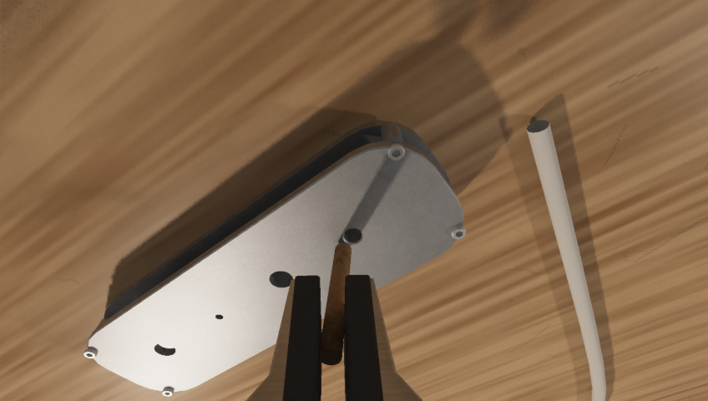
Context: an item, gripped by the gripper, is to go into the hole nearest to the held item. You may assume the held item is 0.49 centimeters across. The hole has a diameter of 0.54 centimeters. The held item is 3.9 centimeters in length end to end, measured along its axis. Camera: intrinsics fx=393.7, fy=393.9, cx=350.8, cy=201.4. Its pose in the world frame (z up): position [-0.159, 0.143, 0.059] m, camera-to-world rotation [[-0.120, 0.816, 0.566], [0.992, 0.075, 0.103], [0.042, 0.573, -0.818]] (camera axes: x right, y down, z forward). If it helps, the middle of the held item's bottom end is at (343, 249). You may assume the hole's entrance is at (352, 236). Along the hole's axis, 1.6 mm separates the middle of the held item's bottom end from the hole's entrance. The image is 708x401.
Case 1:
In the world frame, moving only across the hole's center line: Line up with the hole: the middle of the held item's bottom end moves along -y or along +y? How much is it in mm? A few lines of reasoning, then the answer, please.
Move right ≈ 3.0 mm, along [-0.16, 0.99, 0.00]
Move farther from the camera ≈ -3.6 mm, along [0.99, 0.16, 0.00]
y: 3.0 × 0.99 + -3.6 × 0.16 = 2.4 mm
Answer: +y, 2.4 mm
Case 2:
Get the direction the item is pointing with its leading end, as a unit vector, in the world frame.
[0.12, 0.11, -0.99]
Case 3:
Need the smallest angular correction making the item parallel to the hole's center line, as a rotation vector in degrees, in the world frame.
[-6, 7, 0]
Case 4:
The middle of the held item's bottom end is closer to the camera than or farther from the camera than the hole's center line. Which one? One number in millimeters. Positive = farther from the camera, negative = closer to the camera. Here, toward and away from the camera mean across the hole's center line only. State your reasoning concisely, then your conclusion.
Leading end at (343, 249), hole at (352, 236)
Gap along the axis ≈ 1.6 mm
Pushed straight in, it lands at (343, 246)
Its miss has a component of 9.4 px farther from the camera
Scale that way ≈ 2.59 px/mm
Offset = 9.4 / 2.59 = 3.6 mm
Answer: 3.6
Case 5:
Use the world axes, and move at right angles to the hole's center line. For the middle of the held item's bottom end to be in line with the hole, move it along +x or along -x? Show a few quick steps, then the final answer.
Move right ≈ 3.0 mm, along [-0.16, 0.99, 0.00]
Move farther from the camera ≈ -3.6 mm, along [0.99, 0.16, 0.00]
x: 3.0 × -0.16 + -3.6 × 0.99 = -4.0 mm
Answer: -x
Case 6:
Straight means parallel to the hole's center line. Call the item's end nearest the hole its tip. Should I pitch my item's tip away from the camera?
No.
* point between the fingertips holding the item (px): (332, 313)
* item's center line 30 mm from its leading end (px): (334, 325)
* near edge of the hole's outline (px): (352, 229)
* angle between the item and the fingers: 10°
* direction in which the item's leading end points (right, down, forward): [0.05, -0.46, 0.89]
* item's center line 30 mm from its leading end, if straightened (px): (346, 337)
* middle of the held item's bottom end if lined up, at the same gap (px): (353, 239)
